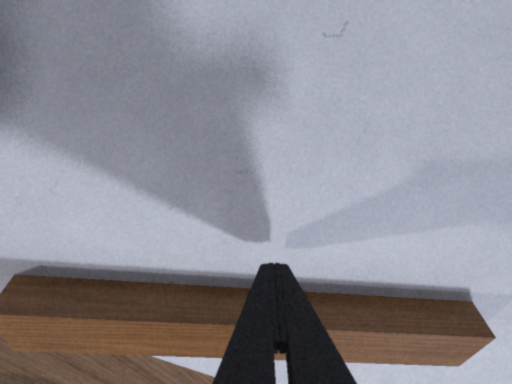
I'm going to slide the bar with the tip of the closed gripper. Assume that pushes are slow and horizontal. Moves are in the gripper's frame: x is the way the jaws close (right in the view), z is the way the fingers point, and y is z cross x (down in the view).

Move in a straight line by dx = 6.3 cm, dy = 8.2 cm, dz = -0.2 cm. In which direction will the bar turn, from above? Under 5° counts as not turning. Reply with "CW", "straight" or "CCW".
CW

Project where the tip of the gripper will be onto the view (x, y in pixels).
[378, 360]

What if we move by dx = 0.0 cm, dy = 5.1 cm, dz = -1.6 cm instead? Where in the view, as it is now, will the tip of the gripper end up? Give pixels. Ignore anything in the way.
[269, 366]

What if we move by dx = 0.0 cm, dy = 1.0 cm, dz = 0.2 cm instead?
[271, 280]

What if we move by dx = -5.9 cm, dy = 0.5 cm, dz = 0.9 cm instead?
[127, 258]
